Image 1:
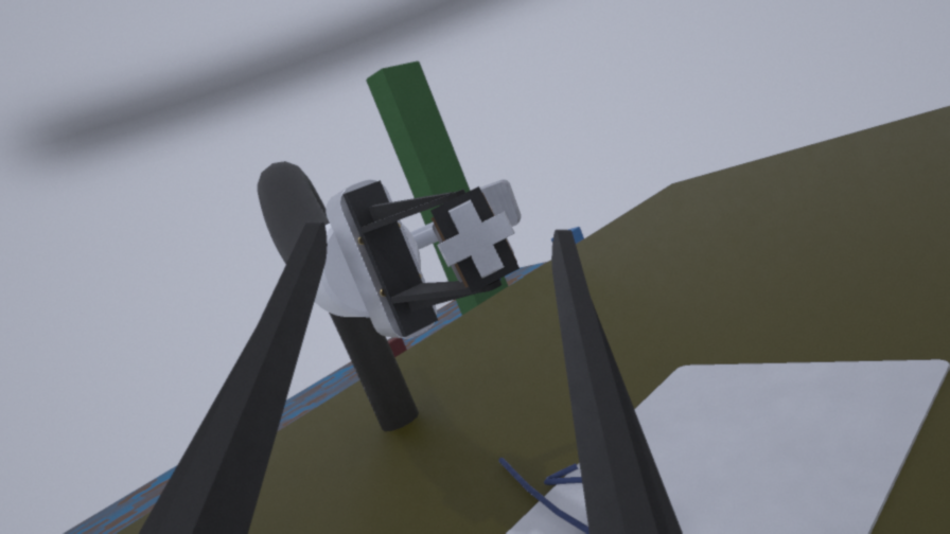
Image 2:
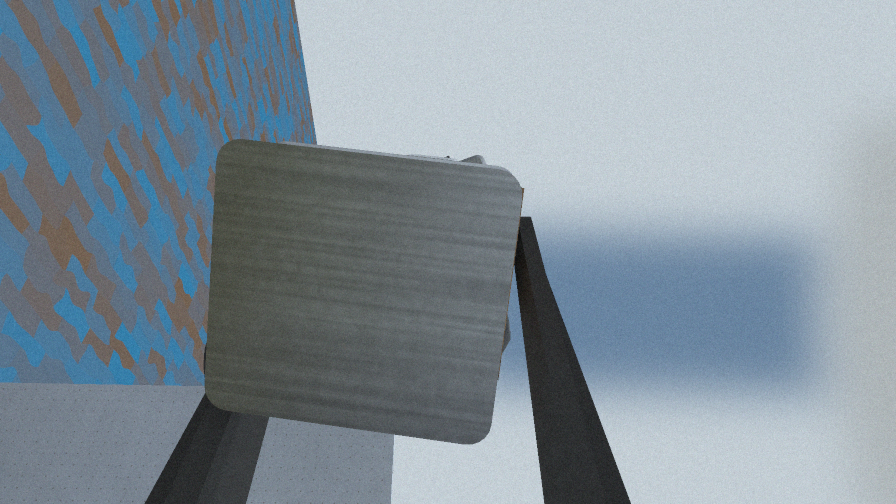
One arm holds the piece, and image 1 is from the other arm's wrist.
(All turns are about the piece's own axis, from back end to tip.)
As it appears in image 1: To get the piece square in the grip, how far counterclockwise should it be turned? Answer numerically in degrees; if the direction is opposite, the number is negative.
-4.7
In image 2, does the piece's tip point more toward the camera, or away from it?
away
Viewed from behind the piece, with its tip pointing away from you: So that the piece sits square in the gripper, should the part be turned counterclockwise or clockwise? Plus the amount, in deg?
counterclockwise, 4.7 degrees
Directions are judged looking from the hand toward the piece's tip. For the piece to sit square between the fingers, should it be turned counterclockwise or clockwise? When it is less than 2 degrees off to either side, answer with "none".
counterclockwise
